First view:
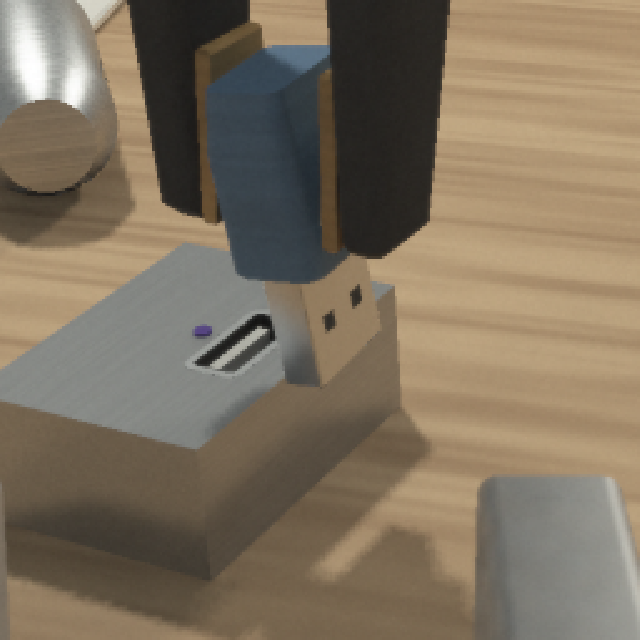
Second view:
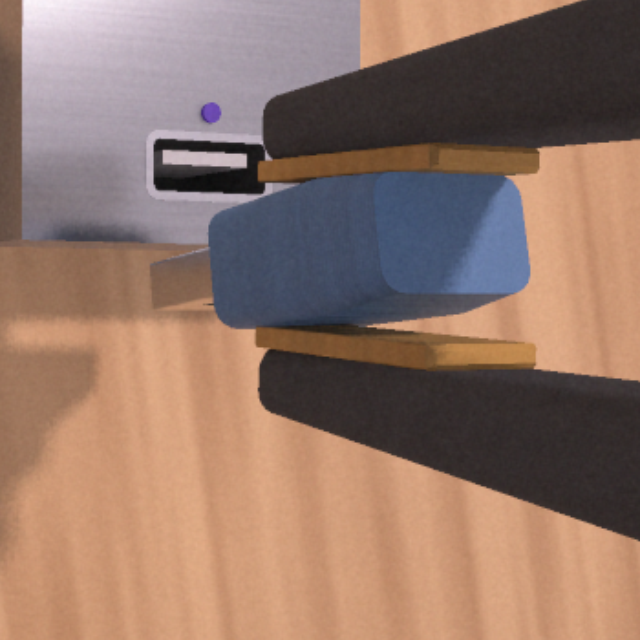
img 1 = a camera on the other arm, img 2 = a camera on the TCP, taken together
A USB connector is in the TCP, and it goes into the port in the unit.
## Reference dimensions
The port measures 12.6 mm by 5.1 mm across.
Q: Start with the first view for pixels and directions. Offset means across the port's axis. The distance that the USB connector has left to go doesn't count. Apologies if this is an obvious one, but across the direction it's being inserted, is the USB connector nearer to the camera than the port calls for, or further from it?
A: nearer

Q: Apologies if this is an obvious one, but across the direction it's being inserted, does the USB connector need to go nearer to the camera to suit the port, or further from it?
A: further

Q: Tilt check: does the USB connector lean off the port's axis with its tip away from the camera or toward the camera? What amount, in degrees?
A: Toward, 1°
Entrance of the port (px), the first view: (246, 342)
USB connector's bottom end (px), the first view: (335, 357)
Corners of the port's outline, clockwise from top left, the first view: (191, 364), (258, 312), (298, 321), (233, 374)
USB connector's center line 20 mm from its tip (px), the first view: (294, 175)
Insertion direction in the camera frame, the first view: [0.03, 0.89, 0.46]
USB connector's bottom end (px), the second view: (206, 287)
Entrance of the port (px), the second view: (210, 167)
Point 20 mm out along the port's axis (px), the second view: (359, 141)
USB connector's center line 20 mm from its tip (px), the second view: (345, 256)
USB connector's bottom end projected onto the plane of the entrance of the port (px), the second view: (196, 287)
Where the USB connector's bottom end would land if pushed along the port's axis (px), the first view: (336, 372)
